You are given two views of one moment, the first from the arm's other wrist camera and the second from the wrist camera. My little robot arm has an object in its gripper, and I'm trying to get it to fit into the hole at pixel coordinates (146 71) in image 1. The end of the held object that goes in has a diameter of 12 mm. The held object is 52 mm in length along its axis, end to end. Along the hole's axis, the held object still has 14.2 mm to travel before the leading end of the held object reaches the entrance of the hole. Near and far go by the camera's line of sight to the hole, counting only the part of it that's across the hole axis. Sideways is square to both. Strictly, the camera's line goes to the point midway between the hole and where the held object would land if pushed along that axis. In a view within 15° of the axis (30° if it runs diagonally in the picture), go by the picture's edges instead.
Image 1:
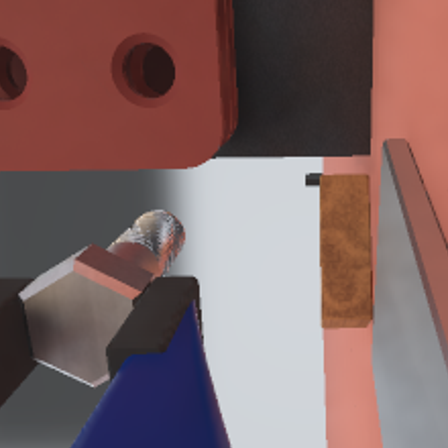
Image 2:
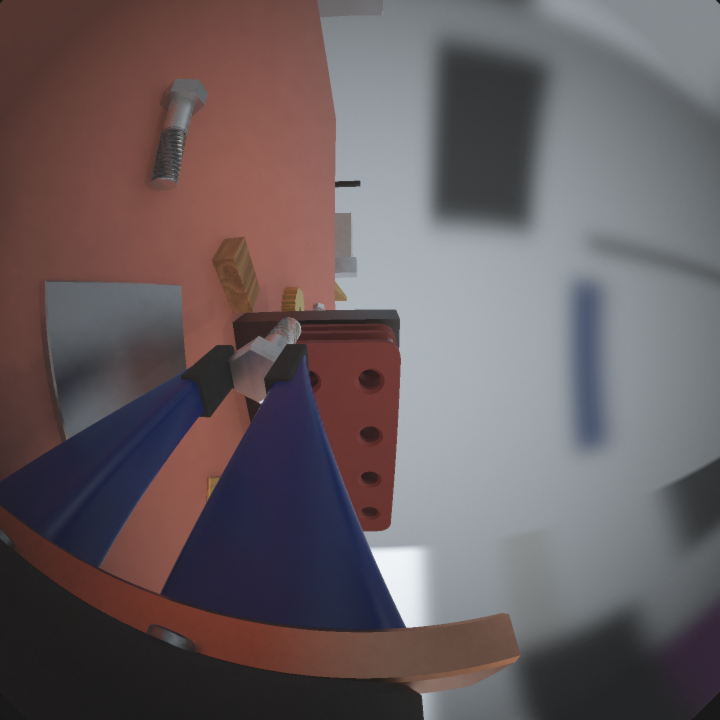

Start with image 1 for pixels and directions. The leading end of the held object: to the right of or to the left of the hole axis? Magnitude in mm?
Right, 3.6 mm

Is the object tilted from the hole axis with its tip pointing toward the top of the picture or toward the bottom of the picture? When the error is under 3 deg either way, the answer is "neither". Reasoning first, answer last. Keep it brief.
Tip at (160, 234)
50 mm back along its center line: (87, 323)
If it were straight, that would be at (88, 321)
The difference has a component of 1.6 px toward the bottom of the picture
At about 5.96 px/mm, that's 1.6 / 5.96 = 0.3 mm
Its tail end leans asin(0.3 / 50) = 0° that way
Final answer: neither

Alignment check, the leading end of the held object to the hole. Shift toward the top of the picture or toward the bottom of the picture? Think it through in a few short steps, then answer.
Tip at (160, 234), hole at (146, 71)
Gap along the axis ≈ 14.2 mm
Pushed straight in, it lands at (173, 218)
Its miss has a component of 147.9 px toward the bottom of the picture
Scale that way ≈ 4.21 px/mm
Offset = 147.9 / 4.21 = 35.1 mm
Final answer: Up

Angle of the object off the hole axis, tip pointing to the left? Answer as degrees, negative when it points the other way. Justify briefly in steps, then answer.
Tip at (160, 234)
50 mm back along its center line: (87, 323)
If it were straight, that would be at (88, 321)
The difference has a component of 1.1 px to the left
At about 6.43 px/mm, that's 1.1 / 6.43 = 0.2 mm
Its tail end leans asin(0.2 / 50) = 0° that way
Final answer: 0

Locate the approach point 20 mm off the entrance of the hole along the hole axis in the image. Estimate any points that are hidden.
(122, 73)

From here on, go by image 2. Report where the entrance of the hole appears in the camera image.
(306, 381)

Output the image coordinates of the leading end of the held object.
(289, 328)

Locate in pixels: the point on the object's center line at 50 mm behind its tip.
(256, 373)

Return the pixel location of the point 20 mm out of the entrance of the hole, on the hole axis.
(300, 399)

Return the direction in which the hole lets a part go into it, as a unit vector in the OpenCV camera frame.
[0.01, -0.36, 0.93]

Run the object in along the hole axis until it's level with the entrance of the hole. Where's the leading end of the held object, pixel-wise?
(295, 320)

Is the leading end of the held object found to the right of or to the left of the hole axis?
Left

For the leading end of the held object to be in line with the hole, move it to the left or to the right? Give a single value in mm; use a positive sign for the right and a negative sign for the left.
20.1
